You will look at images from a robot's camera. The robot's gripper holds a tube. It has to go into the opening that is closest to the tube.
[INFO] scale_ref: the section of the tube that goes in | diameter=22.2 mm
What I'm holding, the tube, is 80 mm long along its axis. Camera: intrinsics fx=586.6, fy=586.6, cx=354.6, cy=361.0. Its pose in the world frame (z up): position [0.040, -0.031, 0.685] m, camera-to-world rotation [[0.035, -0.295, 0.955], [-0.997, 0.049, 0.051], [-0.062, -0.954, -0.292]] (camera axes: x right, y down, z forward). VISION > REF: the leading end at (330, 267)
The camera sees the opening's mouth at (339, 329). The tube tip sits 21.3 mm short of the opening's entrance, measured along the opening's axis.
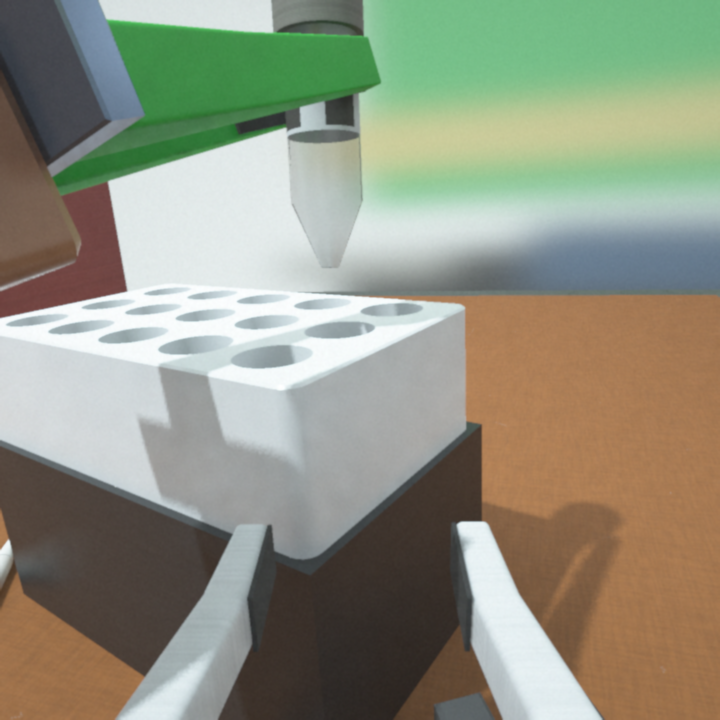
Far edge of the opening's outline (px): (339, 321)
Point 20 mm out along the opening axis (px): (335, 269)
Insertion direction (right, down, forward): [0.06, 0.95, 0.29]
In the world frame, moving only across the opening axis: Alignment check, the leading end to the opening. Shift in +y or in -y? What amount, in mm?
-y, 1.3 mm
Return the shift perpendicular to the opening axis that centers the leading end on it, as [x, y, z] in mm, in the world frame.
[3.8, -1.3, 0.0]
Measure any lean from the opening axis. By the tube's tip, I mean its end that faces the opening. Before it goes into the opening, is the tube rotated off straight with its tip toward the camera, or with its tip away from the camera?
It's rotated with its tip toward the camera.
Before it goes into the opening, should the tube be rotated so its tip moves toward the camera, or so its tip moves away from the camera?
It should be rotated so its tip moves away from the camera.
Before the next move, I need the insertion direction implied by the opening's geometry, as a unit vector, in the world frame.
[0.00, 0.00, -1.00]
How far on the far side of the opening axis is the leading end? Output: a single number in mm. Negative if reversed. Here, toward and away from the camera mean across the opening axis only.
-3.7
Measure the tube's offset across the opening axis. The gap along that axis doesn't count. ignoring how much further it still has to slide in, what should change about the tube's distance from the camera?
make it farther
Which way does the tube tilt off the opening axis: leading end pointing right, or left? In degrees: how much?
Left, 1°
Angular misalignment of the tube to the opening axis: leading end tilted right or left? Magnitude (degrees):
Left, 1°
